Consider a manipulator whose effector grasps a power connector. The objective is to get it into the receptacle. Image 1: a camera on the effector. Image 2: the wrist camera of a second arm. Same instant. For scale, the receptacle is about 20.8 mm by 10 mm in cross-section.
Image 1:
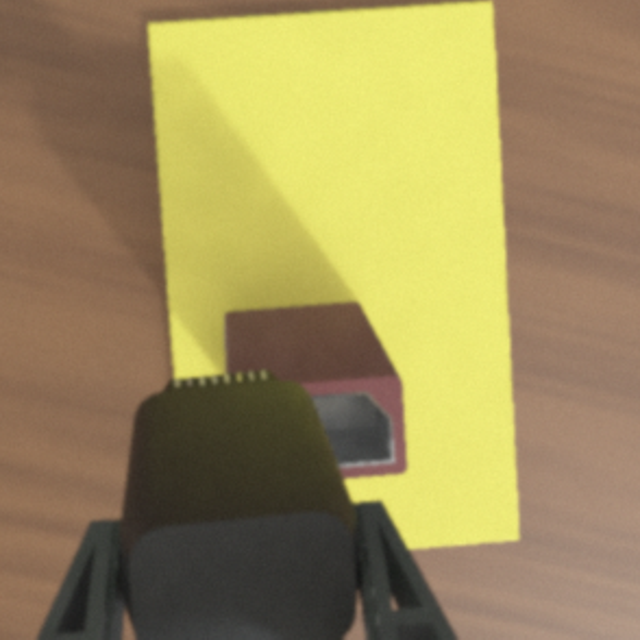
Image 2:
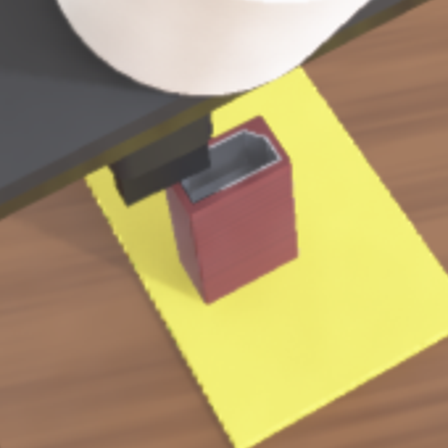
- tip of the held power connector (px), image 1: (222, 405)
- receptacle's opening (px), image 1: (317, 432)
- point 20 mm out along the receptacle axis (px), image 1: (333, 492)
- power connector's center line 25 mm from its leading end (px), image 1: (230, 476)
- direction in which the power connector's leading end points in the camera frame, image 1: [-0.08, -0.06, 1.00]
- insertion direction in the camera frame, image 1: [-0.04, -0.08, 1.00]
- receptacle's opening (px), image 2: (225, 163)
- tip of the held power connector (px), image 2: (159, 171)
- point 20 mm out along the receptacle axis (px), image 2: (218, 112)
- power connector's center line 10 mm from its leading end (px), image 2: (155, 146)
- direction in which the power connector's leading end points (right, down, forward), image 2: [0.03, 0.65, 0.76]
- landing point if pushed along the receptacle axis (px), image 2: (159, 173)
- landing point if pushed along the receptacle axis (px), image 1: (222, 404)
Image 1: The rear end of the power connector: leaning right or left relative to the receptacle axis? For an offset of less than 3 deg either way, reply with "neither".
neither
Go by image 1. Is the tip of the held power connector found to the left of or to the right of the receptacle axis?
left
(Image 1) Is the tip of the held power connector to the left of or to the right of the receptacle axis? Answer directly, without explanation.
left
